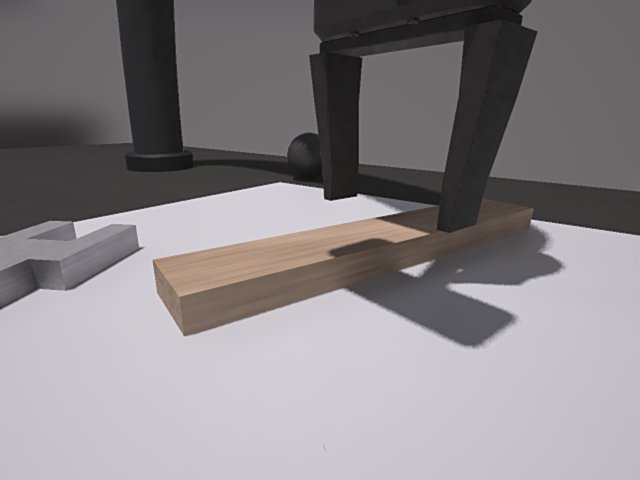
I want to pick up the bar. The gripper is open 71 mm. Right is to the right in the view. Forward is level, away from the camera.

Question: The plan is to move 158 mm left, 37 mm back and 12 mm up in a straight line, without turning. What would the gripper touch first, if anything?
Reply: Nothing
